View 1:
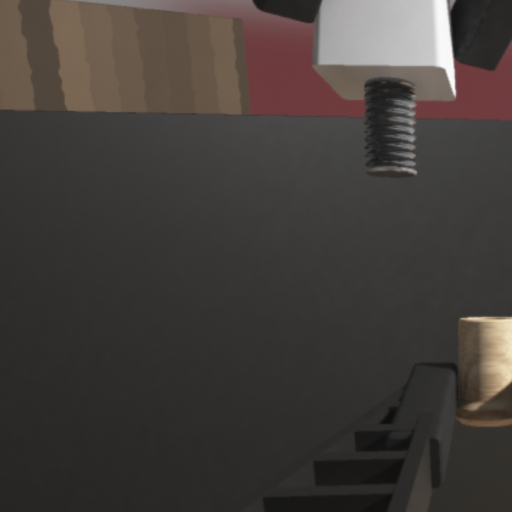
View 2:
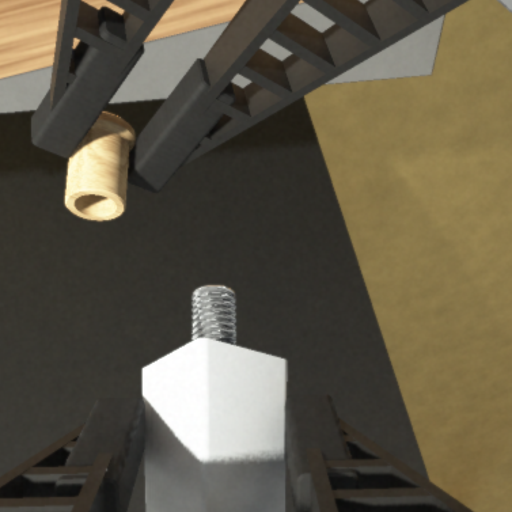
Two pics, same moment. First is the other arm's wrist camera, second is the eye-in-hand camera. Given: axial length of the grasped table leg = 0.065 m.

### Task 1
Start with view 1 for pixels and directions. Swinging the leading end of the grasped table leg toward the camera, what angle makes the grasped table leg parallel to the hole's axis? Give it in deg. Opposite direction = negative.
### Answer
1

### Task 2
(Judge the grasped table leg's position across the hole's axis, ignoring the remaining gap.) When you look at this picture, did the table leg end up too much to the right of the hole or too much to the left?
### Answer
left

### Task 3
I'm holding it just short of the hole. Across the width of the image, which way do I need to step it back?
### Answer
To the right.

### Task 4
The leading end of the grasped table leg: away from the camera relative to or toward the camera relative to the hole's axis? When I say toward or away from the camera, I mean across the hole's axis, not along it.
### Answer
toward

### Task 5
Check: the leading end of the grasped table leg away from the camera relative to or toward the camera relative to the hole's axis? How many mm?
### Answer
24.2 mm toward
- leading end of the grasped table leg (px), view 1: [391, 174]
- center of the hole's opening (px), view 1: [490, 318]
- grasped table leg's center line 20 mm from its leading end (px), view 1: [389, 69]
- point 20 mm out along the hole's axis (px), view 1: [489, 233]
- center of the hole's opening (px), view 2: [95, 205]
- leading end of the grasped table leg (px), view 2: [214, 294]
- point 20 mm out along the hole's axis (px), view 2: [89, 277]
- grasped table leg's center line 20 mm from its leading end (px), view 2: [214, 377]
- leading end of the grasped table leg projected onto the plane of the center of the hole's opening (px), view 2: [214, 184]
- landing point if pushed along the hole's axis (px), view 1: [393, 326]
